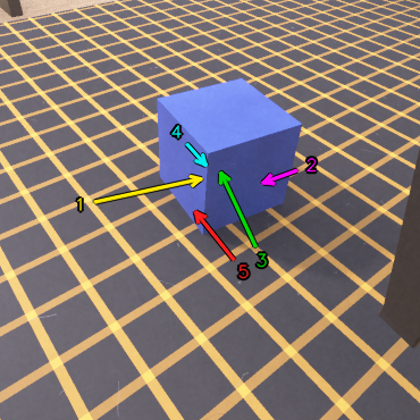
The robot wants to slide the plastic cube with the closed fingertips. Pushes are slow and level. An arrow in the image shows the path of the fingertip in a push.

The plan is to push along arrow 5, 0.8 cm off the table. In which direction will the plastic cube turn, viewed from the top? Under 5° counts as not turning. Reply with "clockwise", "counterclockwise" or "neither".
clockwise
